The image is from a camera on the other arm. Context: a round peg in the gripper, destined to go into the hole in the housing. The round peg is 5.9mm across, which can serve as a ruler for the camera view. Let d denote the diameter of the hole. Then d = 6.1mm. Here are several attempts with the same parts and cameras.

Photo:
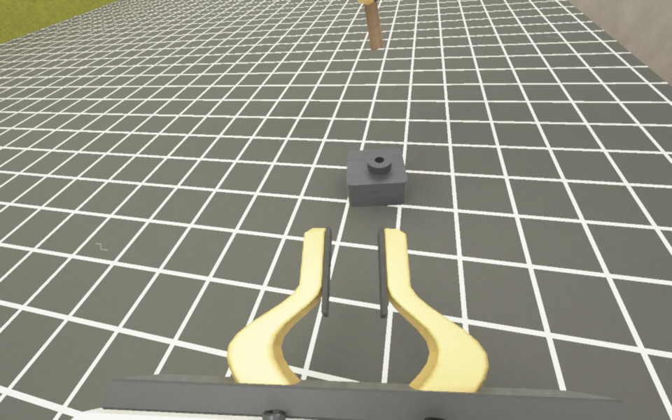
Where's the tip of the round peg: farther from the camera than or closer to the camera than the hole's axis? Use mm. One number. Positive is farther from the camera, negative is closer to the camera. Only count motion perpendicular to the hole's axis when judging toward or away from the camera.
0.6
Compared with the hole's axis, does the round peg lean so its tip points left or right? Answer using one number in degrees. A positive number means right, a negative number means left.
9.1
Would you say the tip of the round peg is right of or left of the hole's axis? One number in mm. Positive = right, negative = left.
-1.3
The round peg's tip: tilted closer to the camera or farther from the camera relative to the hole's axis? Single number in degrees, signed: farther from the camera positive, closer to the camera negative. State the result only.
-18.4
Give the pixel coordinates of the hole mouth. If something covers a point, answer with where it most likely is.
[379, 159]
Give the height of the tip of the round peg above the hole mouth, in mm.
65.4 mm

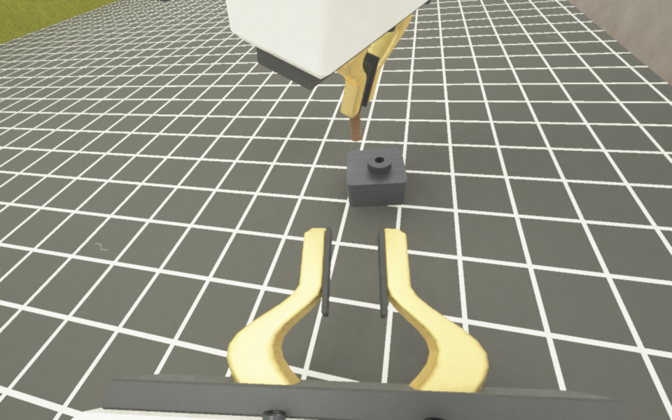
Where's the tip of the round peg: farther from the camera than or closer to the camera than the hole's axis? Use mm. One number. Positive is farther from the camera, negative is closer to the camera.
-7.1
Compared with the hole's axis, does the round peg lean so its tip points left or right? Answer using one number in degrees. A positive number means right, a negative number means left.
0.3
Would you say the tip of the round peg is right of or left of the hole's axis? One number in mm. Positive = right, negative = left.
-13.5
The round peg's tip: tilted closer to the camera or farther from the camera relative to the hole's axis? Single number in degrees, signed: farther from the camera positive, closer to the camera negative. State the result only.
-0.3
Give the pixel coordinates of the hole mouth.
[379, 159]
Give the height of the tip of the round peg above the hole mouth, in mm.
21.7 mm
